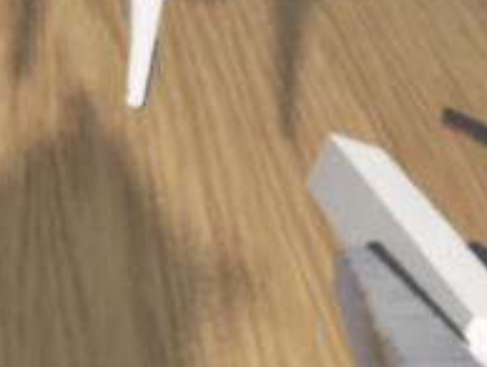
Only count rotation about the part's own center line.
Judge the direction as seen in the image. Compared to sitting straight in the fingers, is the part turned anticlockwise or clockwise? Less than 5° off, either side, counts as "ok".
Clockwise

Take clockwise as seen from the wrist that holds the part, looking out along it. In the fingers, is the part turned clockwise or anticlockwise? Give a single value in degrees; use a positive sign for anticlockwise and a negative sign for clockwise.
-18

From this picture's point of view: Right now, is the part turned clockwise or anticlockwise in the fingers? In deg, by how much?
18° clockwise
